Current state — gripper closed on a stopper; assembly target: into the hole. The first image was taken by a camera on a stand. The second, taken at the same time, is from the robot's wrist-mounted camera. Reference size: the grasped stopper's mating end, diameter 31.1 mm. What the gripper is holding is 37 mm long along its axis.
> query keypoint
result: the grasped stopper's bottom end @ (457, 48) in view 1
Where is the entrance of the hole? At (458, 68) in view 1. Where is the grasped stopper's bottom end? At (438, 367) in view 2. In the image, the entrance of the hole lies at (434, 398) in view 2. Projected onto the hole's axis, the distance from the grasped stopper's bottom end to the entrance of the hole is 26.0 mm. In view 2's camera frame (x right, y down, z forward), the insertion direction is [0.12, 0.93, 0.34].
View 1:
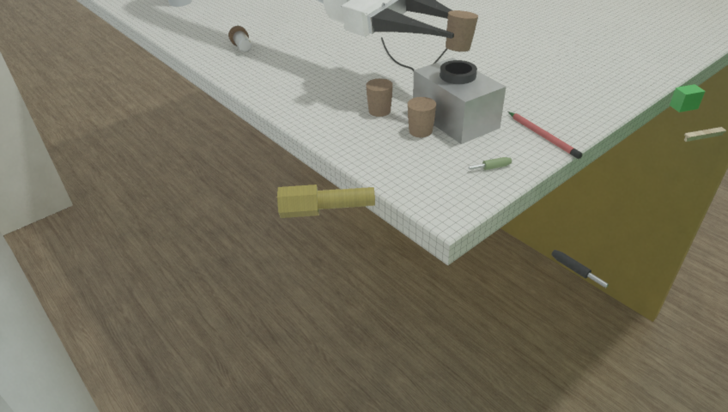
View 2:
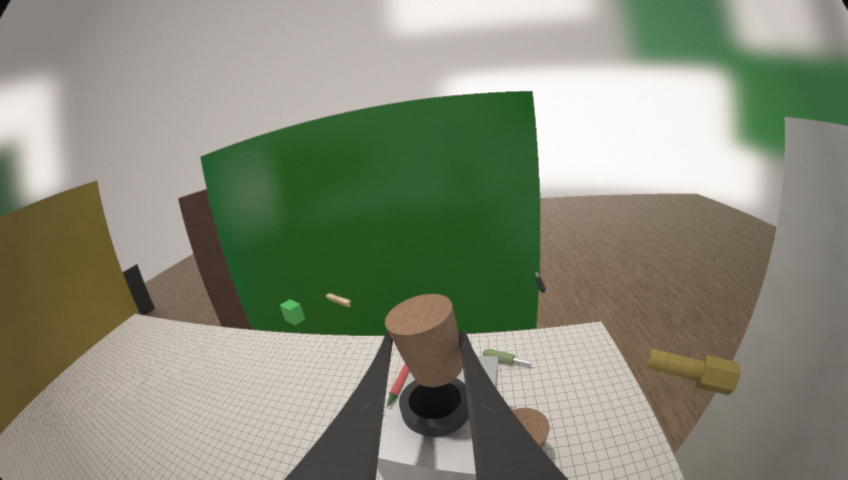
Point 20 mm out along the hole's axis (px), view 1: (459, 51)
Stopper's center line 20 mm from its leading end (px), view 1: (460, 30)
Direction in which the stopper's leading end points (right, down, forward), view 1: [-0.08, 0.84, 0.54]
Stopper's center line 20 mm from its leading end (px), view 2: (427, 340)
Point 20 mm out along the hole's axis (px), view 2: (430, 375)
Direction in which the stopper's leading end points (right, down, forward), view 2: [0.27, 0.90, 0.33]
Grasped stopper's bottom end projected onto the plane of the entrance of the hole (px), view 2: (442, 398)
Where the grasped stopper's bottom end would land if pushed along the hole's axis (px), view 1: (456, 69)
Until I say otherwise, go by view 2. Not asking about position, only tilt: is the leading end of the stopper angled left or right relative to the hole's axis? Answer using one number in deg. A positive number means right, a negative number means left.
9
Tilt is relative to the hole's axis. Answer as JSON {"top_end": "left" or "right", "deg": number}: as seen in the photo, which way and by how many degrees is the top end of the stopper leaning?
{"top_end": "left", "deg": 9}
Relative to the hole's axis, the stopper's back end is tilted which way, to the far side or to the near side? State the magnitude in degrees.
1° to the far side
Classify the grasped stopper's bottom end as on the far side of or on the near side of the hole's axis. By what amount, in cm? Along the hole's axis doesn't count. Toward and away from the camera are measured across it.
0.09 cm to the near side
